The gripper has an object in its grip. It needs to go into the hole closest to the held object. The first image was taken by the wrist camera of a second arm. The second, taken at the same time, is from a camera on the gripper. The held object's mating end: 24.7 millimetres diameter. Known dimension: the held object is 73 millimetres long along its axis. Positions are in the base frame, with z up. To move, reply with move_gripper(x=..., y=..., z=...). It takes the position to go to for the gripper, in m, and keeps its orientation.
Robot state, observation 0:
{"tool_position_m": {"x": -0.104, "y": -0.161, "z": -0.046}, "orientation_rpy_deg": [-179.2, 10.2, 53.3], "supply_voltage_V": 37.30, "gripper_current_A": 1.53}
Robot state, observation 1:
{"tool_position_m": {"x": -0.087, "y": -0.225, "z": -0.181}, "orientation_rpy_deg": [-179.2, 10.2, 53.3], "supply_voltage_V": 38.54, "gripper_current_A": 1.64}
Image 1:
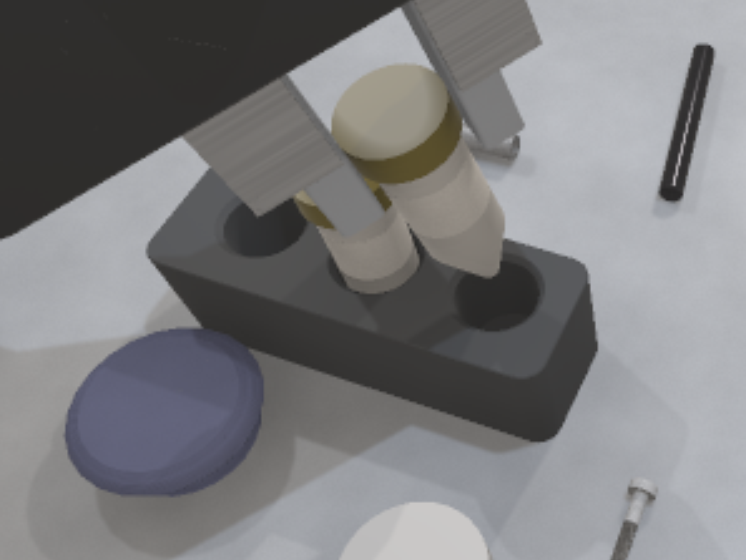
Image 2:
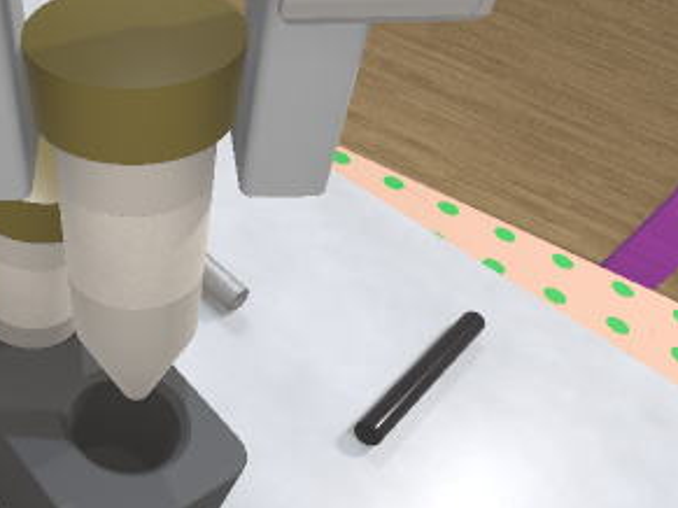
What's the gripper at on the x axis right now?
-0.087
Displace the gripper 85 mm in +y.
move_gripper(x=-0.087, y=-0.140, z=-0.181)
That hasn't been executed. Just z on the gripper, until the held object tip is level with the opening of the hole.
move_gripper(x=-0.087, y=-0.225, z=-0.189)
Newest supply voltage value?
38.54 V
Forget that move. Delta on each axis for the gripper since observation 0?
{"x": 0.017, "y": -0.064, "z": -0.135}
